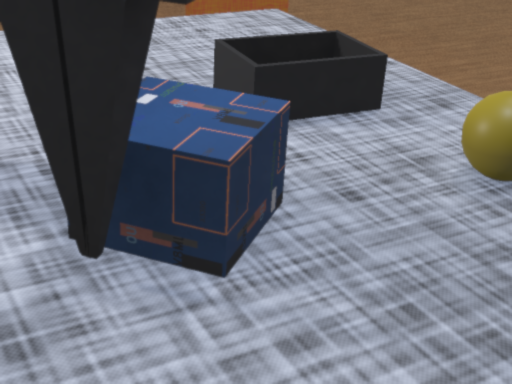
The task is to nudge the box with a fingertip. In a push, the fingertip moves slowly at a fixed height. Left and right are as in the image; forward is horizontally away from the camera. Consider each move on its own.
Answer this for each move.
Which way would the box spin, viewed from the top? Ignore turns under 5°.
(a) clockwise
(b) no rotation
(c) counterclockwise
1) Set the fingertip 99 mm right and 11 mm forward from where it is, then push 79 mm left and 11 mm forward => a
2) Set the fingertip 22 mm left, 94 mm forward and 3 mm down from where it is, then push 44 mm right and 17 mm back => a
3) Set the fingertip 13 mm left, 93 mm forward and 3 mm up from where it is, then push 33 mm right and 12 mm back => a
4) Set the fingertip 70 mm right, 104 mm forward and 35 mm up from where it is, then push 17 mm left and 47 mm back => a
